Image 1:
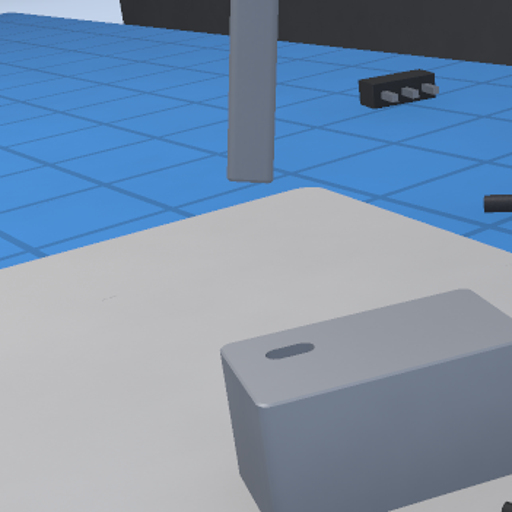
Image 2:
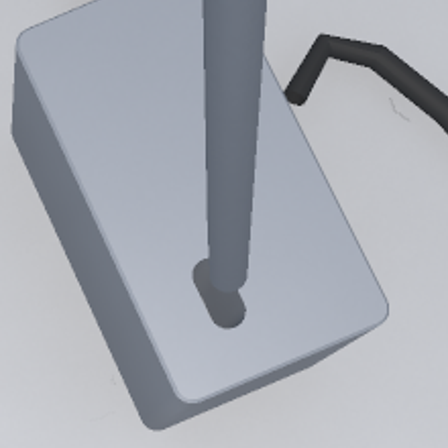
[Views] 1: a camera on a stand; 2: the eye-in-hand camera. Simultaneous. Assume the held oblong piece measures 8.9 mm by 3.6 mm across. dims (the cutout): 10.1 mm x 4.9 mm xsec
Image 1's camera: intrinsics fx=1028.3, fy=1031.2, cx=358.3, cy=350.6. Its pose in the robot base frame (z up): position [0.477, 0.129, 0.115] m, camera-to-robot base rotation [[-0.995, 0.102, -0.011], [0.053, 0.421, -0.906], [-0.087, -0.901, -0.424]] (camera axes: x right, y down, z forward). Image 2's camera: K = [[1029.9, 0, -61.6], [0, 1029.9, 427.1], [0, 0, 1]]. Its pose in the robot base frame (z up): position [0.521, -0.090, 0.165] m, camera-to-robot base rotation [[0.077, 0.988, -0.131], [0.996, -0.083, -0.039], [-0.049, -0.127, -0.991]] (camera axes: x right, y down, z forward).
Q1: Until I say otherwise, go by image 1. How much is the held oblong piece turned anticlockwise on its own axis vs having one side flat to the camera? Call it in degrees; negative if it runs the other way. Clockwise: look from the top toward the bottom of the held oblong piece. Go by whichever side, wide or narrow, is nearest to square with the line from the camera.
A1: -7
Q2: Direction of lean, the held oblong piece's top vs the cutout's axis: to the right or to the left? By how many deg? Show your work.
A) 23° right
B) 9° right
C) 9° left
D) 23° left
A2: Bottom at (250,181)
30 mm back along its center line: (254,17)
If it were straight, that would be at (227,18)
The difference has a component of 26.3 px to the right
At about 5.52 px/mm, that's 26.3 / 5.52 = 4.8 mm
Its top leans asin(4.8 / 30) = 9° that way, so its bottom points to the left
So: B
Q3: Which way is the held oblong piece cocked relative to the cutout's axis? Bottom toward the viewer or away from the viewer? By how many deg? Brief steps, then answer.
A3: If it were straight, the held oblong piece would be seen about 75° from end-on
It's seen about 86° from end-on
Its top leans 86 - 75 = 11° away from the viewer, so its bottom points toward the viewer
So: Toward, 11°
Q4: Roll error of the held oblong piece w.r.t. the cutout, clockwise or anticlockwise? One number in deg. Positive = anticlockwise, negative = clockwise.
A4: -23
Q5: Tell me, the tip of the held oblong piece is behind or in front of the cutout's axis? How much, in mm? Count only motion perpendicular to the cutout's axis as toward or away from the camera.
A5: Behind, 7.1 mm
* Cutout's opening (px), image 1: (290,351)
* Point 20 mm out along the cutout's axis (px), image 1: (278,256)
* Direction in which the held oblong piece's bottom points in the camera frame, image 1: [-0.05, 0.97, 0.23]
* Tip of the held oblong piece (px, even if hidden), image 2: (227,253)
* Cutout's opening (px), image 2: (218,293)
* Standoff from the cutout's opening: 33.1 mm
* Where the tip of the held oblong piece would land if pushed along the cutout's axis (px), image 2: (170,326)
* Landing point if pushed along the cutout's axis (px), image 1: (271,338)
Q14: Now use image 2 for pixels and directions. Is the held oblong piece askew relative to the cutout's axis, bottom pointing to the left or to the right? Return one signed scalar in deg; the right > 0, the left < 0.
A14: 12
